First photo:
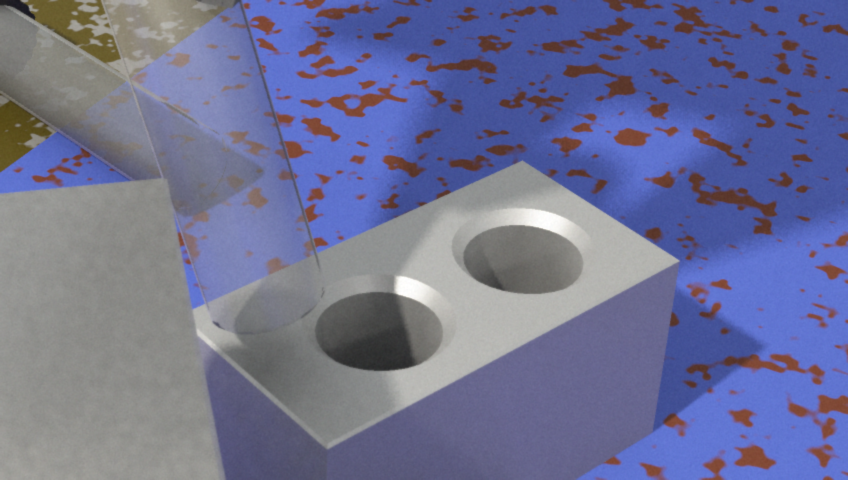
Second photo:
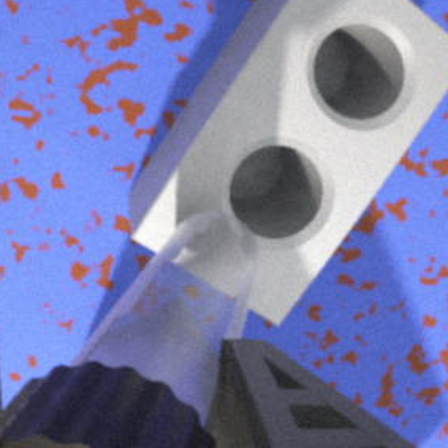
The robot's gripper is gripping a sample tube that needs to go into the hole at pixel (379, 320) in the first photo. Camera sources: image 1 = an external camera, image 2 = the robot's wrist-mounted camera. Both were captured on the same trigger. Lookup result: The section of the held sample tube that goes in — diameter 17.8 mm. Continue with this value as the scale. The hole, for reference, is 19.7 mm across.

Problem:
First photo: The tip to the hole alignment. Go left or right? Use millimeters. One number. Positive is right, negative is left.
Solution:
16.5
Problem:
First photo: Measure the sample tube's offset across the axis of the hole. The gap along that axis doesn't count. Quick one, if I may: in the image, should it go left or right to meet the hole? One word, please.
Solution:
right
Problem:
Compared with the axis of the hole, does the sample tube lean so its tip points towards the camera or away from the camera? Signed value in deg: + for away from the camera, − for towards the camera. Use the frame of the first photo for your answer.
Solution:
-7
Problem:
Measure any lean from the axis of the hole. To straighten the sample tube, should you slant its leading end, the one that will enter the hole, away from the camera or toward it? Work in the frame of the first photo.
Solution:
away
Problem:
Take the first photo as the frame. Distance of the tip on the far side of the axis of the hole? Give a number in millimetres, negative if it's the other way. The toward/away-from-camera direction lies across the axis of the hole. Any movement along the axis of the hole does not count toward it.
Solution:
-5.0
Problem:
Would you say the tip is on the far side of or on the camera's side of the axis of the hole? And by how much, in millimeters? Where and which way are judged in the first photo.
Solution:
camera's side, 5.0 mm
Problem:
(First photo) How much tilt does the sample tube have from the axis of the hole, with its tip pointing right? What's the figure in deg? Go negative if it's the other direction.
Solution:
15
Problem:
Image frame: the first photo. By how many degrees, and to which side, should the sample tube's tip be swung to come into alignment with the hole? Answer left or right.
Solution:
15 degrees, left
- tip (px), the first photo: (269, 303)
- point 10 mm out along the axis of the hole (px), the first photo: (381, 268)
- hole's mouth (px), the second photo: (279, 195)
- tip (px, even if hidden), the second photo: (214, 255)
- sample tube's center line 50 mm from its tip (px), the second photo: (156, 370)
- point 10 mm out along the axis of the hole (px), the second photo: (291, 207)
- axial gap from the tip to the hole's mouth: 7.2 mm
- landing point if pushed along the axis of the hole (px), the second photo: (209, 243)
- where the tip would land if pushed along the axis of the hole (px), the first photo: (270, 341)
